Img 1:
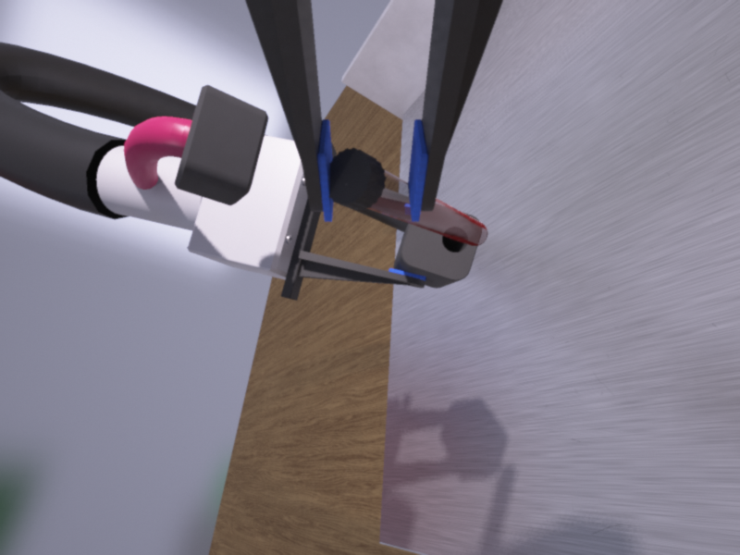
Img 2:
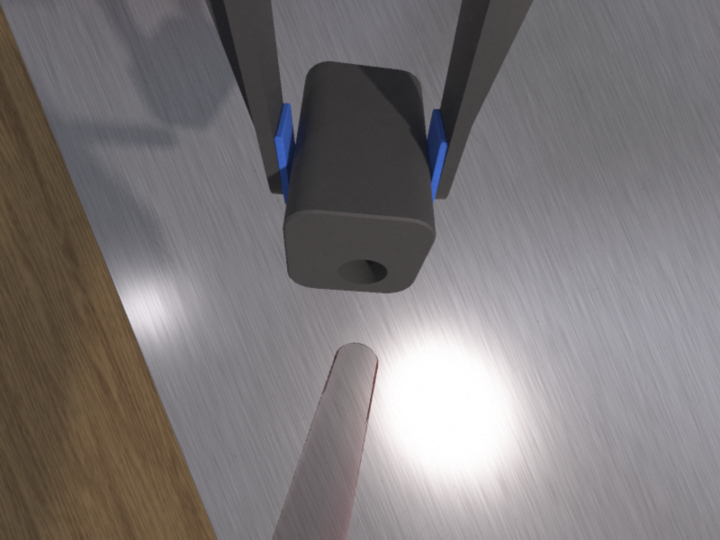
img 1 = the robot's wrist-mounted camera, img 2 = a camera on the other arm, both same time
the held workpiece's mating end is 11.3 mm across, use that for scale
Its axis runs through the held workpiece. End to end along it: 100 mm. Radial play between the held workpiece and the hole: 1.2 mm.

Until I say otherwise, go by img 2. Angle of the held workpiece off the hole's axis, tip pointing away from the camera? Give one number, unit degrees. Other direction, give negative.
32.8
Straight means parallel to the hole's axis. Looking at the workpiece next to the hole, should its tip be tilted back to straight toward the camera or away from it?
Its tip should be tilted back toward the camera.
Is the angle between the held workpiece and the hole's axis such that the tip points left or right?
Right
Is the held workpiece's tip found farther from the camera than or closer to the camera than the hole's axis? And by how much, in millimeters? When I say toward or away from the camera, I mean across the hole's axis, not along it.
Farther, 4.8 mm
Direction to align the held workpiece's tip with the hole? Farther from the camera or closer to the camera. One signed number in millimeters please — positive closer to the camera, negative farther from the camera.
4.8
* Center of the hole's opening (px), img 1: x=455, y=239
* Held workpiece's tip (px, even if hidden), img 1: x=476, y=234
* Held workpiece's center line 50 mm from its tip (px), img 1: x=431, y=214
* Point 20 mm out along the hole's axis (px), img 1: x=464, y=231
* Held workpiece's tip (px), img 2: x=357, y=358
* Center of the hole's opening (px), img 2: x=362, y=272
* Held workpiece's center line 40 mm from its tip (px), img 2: x=315, y=519
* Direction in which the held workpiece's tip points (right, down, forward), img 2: [0.16, -0.45, 0.88]
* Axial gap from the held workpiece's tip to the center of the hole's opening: 22.7 mm
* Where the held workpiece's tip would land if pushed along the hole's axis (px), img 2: x=359, y=280
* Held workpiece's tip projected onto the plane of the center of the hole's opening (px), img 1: x=463, y=243
